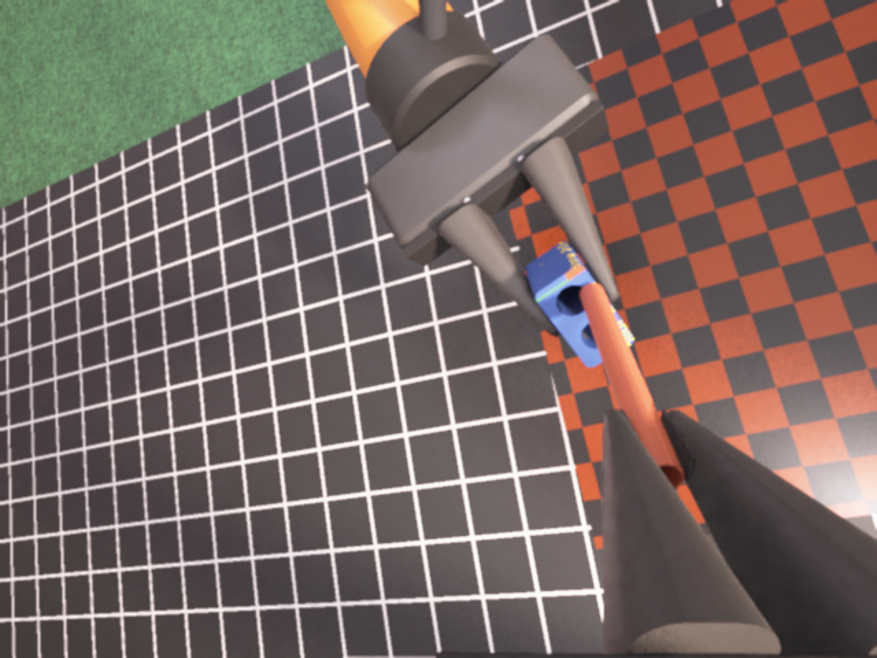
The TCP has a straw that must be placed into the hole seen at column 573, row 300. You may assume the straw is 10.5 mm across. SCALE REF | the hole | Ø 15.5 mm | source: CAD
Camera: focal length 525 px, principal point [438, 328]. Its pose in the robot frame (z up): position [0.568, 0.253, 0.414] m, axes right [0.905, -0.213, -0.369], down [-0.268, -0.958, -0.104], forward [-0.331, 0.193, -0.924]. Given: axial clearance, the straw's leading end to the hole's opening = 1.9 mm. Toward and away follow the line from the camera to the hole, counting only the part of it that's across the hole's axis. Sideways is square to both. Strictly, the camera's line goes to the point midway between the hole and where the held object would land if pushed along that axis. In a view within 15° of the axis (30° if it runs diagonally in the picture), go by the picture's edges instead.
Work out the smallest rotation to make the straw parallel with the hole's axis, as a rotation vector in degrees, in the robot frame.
[-2, 3, 3]
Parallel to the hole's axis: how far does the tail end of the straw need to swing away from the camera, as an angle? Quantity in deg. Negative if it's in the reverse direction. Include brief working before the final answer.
If it were straight, the straw would be seen about 27° from end-on
It's seen about 28° from end-on
Its tail end leans 28 - 27 = 1° away from the camera, so its tip points toward the camera
=> -1
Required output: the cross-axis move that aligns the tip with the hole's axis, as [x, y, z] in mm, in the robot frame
[-8.4, -1.6, 0.4]
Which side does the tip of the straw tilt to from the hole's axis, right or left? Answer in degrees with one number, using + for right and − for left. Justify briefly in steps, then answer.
Tip at [591, 293]
50 mm back along its center line: [615, 354]
If it were straight, that would be at [624, 347]
The difference has a component of 11.1 px left
At about 2.85 px/mm, that's 11.1 / 2.85 = 3.9 mm
Its tail end leans asin(3.9 / 50) = 4° that way, so its tip points right
=> 4
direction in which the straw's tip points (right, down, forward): [0.08, -0.50, 0.86]
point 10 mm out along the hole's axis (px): [577, 309]
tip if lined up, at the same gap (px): [574, 302]
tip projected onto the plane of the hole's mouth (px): [590, 291]
